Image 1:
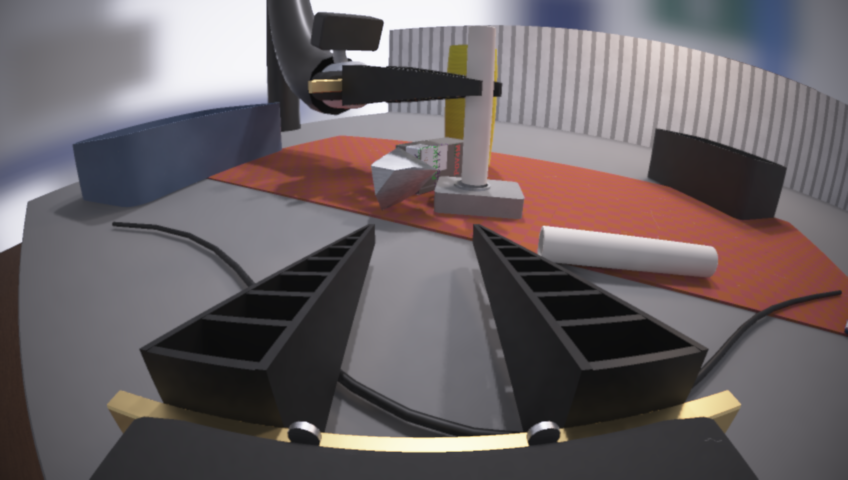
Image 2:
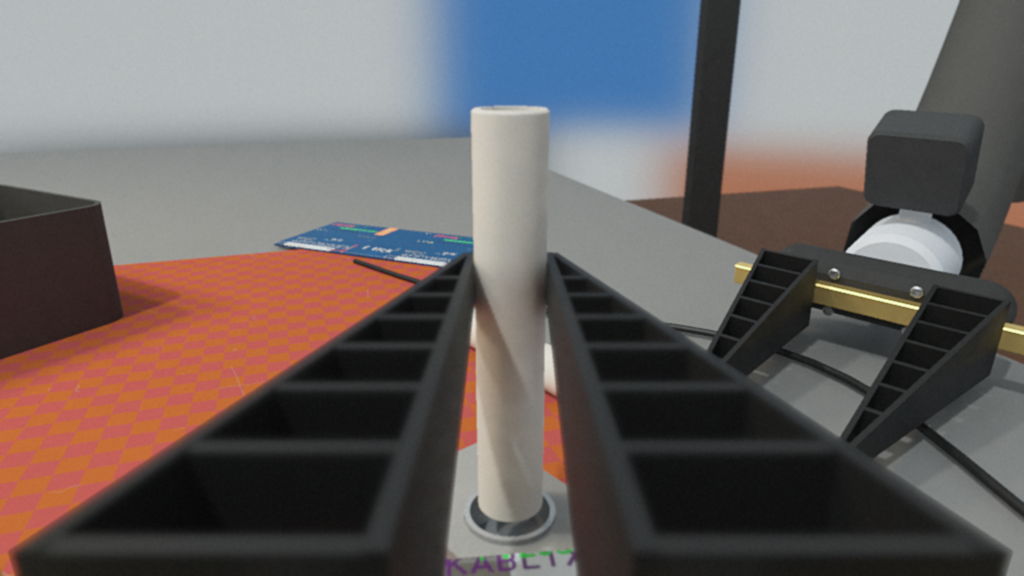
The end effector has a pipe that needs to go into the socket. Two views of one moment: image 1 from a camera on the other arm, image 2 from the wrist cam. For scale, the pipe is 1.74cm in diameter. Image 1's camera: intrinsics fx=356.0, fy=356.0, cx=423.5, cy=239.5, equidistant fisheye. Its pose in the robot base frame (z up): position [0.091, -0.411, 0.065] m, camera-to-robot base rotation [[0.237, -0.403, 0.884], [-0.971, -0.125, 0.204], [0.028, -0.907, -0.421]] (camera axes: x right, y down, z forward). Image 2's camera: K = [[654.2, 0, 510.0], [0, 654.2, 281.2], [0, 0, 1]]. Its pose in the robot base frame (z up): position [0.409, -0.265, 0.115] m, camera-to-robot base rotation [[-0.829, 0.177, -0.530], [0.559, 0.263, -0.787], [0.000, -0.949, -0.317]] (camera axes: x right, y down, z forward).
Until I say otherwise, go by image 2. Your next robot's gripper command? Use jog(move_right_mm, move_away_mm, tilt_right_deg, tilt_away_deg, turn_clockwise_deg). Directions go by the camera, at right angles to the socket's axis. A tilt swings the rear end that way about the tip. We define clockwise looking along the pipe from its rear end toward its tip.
jog(-0.2, -1.4, 0, 0, 0)
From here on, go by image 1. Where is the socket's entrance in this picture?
(472, 183)
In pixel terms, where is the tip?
(474, 181)
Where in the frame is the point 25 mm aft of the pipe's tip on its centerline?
(476, 145)
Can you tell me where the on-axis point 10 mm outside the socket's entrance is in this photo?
(473, 169)
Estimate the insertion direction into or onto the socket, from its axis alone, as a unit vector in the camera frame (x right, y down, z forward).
[-0.03, 0.91, 0.42]
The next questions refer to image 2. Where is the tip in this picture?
(510, 500)
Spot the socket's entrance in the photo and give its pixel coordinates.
(509, 509)
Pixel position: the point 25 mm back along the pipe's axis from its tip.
(510, 420)
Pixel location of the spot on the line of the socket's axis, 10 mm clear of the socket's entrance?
(509, 477)
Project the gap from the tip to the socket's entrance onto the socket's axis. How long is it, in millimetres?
1.7 mm
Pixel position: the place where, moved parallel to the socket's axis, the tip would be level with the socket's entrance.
(510, 505)
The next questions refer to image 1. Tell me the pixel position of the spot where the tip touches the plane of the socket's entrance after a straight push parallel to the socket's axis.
(473, 184)
